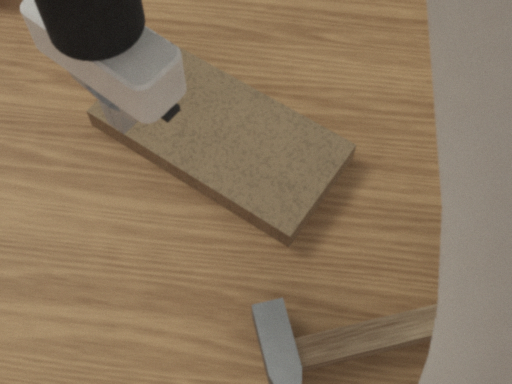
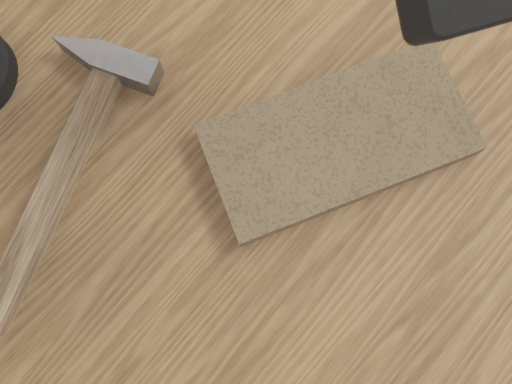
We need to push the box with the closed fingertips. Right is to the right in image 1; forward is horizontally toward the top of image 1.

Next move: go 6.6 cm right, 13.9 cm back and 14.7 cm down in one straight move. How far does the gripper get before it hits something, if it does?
About 20.6 cm
